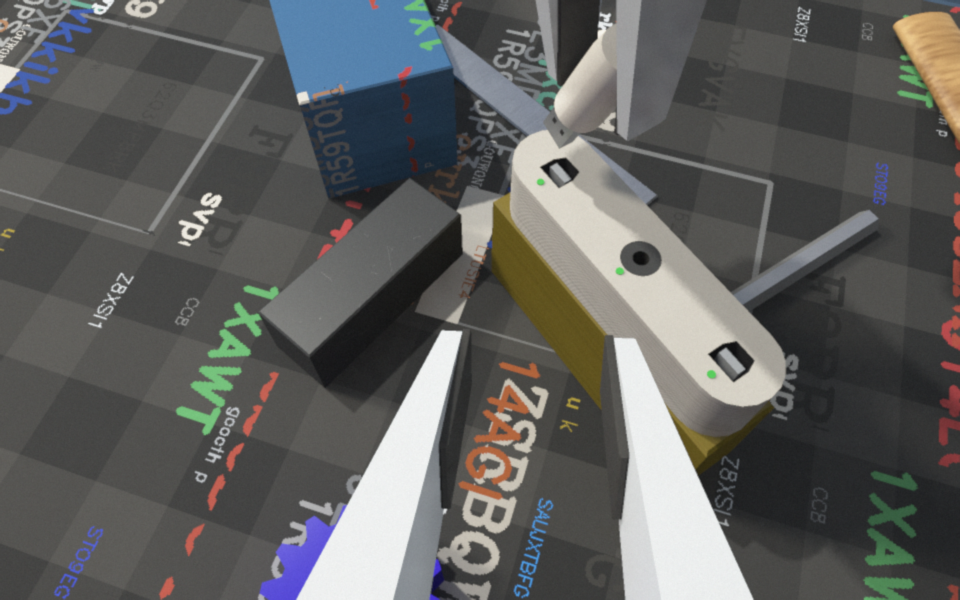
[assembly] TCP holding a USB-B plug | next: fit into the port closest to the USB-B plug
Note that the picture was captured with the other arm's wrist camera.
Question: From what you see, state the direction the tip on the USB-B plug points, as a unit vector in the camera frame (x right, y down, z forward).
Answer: [-0.23, 0.20, 0.95]

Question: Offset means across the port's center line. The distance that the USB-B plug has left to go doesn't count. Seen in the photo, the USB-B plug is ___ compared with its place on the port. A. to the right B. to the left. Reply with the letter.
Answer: B

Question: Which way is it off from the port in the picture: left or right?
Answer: Left

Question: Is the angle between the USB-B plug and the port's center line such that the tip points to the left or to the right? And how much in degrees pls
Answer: left, 16°

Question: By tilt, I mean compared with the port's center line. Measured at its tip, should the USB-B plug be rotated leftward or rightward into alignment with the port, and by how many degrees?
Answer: Rightward, 16°

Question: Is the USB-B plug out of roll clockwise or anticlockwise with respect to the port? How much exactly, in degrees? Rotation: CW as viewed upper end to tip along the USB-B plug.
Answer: 0°

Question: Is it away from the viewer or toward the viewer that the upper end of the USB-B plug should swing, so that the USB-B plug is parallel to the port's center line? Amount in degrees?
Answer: away, 14°

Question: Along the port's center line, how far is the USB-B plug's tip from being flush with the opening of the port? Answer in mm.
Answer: 12.0 mm

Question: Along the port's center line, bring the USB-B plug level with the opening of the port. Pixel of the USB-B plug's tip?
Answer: (557, 160)

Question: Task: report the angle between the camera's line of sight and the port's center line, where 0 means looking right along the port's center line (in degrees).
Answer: 39°

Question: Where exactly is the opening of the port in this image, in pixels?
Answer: (561, 171)

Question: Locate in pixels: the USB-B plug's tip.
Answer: (562, 130)

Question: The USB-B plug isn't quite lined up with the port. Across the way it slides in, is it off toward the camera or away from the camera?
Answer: away

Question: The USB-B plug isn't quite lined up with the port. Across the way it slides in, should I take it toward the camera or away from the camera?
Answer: toward
